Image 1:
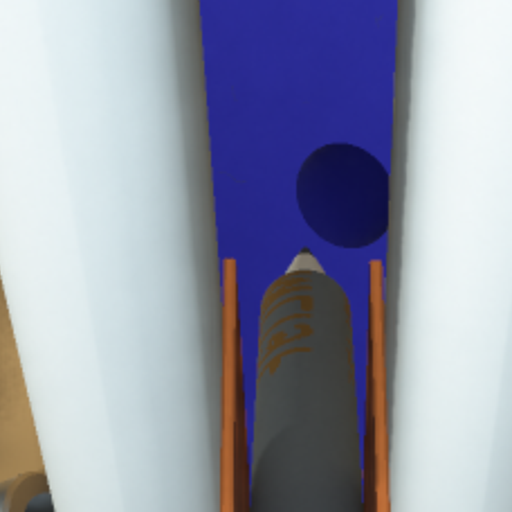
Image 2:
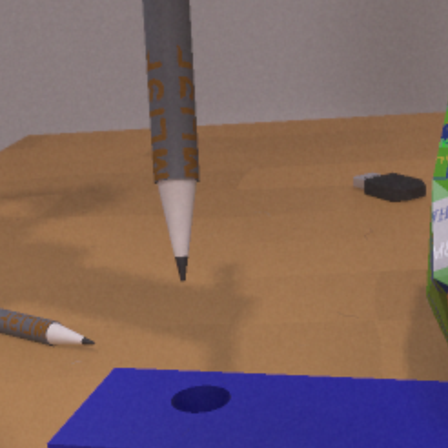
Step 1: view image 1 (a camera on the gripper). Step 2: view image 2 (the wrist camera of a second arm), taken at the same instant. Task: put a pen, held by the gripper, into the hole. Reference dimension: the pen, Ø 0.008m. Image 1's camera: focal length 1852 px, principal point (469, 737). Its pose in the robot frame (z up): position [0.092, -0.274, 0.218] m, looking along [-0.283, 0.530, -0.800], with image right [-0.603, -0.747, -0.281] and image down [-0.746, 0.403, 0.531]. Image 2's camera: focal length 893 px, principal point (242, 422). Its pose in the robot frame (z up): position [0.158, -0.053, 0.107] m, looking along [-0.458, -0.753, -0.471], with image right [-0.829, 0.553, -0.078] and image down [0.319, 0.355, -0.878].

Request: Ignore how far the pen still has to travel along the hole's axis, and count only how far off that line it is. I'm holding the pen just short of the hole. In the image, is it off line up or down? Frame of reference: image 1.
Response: up
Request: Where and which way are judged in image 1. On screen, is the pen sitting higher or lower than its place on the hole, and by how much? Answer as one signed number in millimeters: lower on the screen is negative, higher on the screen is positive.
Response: +1.5 mm
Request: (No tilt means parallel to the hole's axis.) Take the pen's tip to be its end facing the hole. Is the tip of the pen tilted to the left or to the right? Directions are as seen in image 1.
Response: The tip is tilted to the left.
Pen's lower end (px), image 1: (305, 251)
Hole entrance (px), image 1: (345, 196)
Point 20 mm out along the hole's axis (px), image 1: (276, 257)
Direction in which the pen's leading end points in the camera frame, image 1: [-0.08, -0.54, 0.84]
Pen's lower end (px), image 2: (182, 281)
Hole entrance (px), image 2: (200, 398)
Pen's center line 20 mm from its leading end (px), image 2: (175, 165)
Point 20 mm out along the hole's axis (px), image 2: (189, 296)
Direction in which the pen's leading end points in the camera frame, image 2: [0.05, 0.99, 0.13]
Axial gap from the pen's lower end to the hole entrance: 21.5 mm
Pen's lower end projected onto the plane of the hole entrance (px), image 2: (195, 390)
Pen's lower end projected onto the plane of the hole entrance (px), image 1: (377, 185)
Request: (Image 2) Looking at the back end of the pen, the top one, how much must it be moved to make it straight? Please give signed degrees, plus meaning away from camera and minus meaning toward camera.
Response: -20°
